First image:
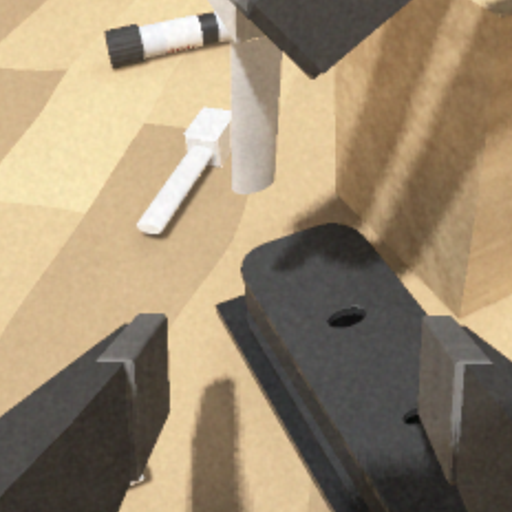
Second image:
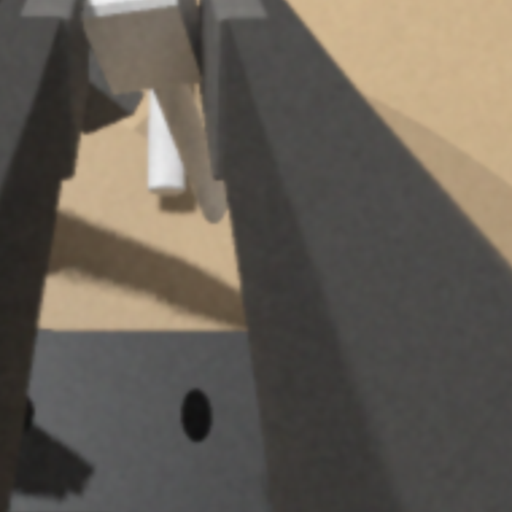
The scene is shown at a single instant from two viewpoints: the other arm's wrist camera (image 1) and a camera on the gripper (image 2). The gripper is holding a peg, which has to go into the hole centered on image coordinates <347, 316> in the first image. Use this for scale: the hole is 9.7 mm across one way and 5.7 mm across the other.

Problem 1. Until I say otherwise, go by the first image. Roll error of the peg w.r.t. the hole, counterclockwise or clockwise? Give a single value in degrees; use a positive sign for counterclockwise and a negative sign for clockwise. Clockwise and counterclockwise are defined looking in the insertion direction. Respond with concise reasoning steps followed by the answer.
Across its leading end, its midline runs from (234, 190) to (271, 178)
Matched to the hole, that would run from (234, 190) to (271, 178)
So it's rolled about 0°
=> 0
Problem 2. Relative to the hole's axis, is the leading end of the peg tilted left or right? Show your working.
Leading end at (253, 184)
30 mm back along its center line: (256, 66)
If it were straight, that would be at (241, 44)
The difference has a component of 16.0 px right
At about 6.1 px/mm, that's 16.0 / 6.1 = 2.6 mm
Its back end leans asin(2.6 / 30) = 5° that way, so its leading end points left
=> left
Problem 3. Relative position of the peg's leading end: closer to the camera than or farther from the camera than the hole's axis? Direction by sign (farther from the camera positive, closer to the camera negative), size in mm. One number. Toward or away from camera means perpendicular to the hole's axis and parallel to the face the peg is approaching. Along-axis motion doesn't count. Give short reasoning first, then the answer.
The first image: leading end at (253, 184), hole at (347, 316)
The second image: leading end at (214, 201), hole at (196, 415)
Let g be the gap along the axis, d the offset away from the first image's camera, and s the offset to the right in the first image
s ≈ -18.6 mm
In the first image it looks 24.8 mm out along the axis: 0.68 g + 0.73 d + 0.05 s = 24.8
In the second image it looks -1.4 mm across the axis (right is positive): 0.96 d - 0.27 s = -1.4
Solving: g = 45.0 mm, d = -6.7 mm
=> -6.7
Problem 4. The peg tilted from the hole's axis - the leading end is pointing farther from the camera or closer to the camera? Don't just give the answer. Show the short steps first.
Leading end at (253, 184)
30 mm back along its center line: (256, 66)
If it were straight, that would be at (241, 44)
The difference has a component of 18.8 px closer to the camera
At about 2.87 px/mm, that's 18.8 / 2.87 = 6.6 mm
Its back end leans asin(6.6 / 30) = 13° that way, so its leading end points farther from the camera
=> farther
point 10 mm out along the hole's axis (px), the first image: (347, 286)
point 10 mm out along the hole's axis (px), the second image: (199, 396)
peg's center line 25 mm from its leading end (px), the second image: (183, 118)
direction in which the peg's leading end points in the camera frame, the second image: [0.23, 0.63, 0.74]
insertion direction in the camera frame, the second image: [0.00, 0.64, 0.77]
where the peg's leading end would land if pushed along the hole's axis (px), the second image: (202, 313)
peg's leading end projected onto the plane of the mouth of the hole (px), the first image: (267, 341)
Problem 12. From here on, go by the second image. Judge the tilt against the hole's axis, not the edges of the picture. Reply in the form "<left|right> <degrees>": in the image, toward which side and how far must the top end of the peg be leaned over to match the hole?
right 14
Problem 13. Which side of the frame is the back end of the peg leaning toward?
Left
